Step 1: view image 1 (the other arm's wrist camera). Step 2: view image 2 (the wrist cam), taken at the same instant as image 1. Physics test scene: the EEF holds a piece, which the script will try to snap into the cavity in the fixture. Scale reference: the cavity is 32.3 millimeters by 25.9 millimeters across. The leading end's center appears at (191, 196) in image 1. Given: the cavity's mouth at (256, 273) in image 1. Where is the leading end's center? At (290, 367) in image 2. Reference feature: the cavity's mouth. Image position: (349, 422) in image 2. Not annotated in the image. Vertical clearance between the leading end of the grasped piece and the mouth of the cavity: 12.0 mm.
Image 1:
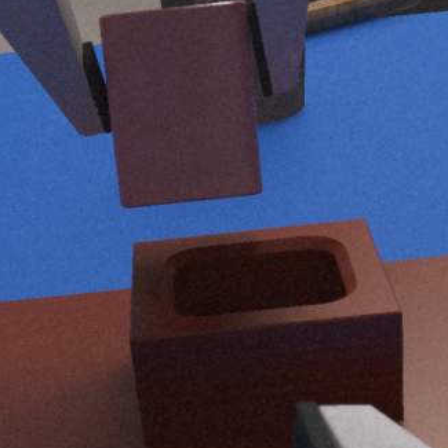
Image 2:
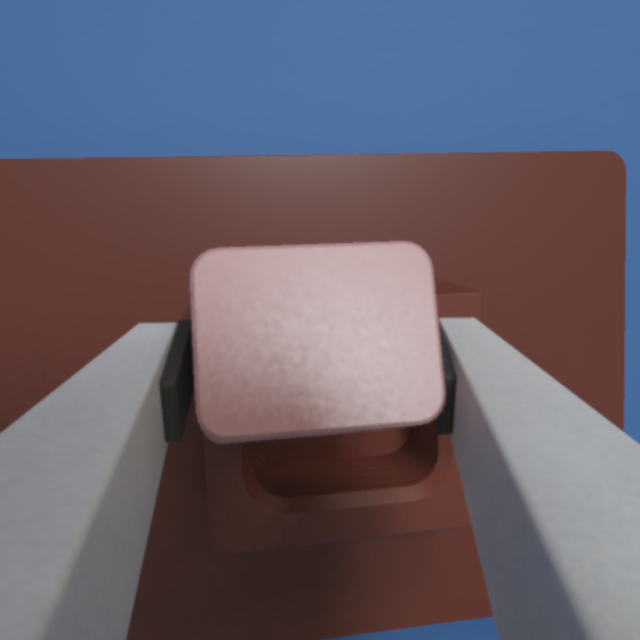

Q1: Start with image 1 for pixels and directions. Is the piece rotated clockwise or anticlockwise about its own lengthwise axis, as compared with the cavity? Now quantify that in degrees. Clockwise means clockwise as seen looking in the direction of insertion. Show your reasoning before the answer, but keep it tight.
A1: Across its leading end, its midline runs from (125, 203) to (258, 189)
Matched to the cavity, that would run from (125, 203) to (258, 189)
So it's rolled about 0°
Answer: 0°

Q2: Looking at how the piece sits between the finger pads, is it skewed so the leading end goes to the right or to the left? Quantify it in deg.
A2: Left, 7°

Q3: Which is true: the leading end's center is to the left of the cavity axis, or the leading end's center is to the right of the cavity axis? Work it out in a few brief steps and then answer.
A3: Leading end at (191, 196), cavity at (256, 273)
Gap along the axis ≈ 12.0 mm
Pushed straight in, it lands at (197, 252)
Its miss has a component of 56.2 px to the left
Scale that way ≈ 5.12 px/mm
Offset = 56.2 / 5.12 = 11.0 mm
Answer: Left

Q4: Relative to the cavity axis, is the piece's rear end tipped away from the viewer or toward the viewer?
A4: Away

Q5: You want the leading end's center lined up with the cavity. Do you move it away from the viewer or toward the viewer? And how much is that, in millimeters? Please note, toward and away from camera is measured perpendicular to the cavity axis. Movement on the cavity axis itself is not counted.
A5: Toward, 12.3 mm

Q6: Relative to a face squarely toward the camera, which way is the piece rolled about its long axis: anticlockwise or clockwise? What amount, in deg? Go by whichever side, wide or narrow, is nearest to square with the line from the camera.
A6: Clockwise, 1°
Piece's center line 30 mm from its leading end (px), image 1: (175, 37)
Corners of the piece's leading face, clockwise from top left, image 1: (127, 198), (256, 185), (261, 194), (122, 208)
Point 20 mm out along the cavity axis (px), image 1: (248, 175)
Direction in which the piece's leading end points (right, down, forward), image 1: [0.10, 0.97, 0.24]
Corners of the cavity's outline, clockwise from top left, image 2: (249, 352), (439, 340), (442, 487), (256, 505)
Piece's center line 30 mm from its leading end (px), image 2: (314, 341)
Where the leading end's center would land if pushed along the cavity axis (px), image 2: (282, 353)
